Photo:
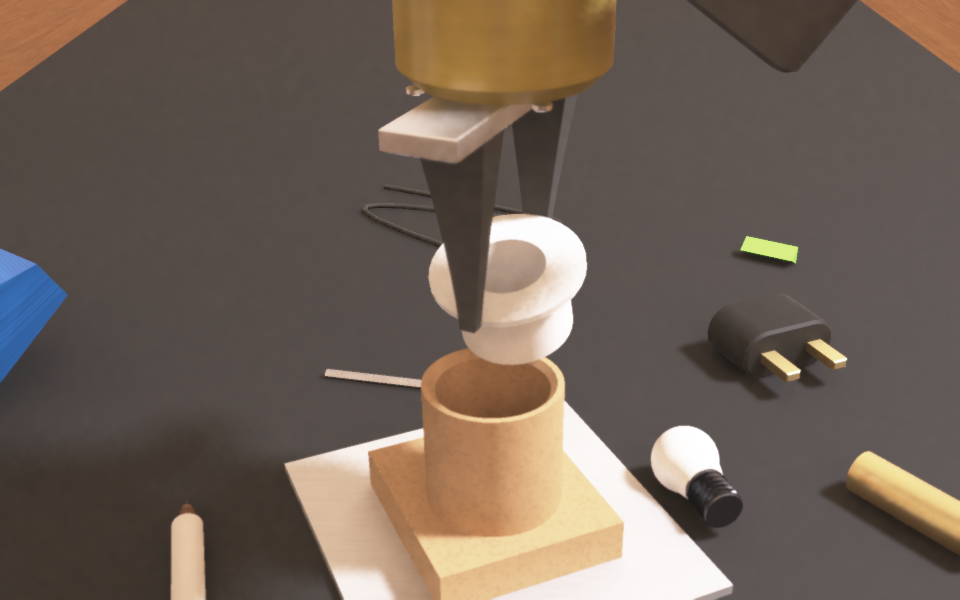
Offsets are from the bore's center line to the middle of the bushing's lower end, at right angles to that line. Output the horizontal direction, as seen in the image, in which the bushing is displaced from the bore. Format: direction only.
right
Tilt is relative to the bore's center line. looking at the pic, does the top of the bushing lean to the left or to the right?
left
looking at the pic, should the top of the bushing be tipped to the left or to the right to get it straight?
right
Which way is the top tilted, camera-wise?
Toward the camera.
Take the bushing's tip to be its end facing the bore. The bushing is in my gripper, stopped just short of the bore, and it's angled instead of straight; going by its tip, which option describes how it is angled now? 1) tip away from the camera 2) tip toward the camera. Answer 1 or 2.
1
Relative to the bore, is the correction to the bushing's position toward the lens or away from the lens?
Toward the lens
